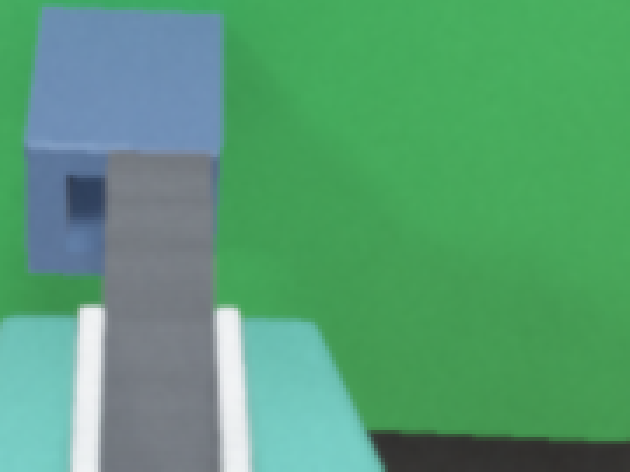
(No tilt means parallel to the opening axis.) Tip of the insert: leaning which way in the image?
Left
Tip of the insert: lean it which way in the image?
Right
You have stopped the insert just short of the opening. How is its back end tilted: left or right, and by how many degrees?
Right, 2°
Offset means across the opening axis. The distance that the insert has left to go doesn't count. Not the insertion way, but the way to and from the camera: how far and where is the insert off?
7.0 mm too close to the camera
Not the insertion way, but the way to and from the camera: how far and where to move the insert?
7.0 mm farther from the camera
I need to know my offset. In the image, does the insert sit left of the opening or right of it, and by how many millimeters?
Right of it, 2.9 mm
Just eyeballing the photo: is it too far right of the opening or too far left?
It's too far right.
